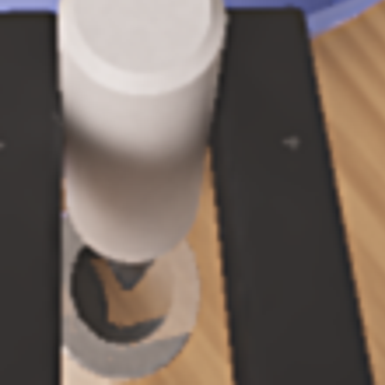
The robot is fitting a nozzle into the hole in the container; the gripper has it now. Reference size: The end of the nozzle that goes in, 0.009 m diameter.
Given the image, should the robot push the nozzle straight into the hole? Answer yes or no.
No. Tilt the nozzle's tail end 15 degrees toward the bottom of the picture and 13 degrees away from the viewer, pivoting on its tip. Then slide it straight in.
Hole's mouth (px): [122, 285]
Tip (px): [128, 281]
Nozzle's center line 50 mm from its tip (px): [139, 74]
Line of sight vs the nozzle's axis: 16 degrees
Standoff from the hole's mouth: 2 mm
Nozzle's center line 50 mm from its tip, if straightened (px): [352, 205]
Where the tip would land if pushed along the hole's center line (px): [122, 283]
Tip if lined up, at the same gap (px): [128, 283]
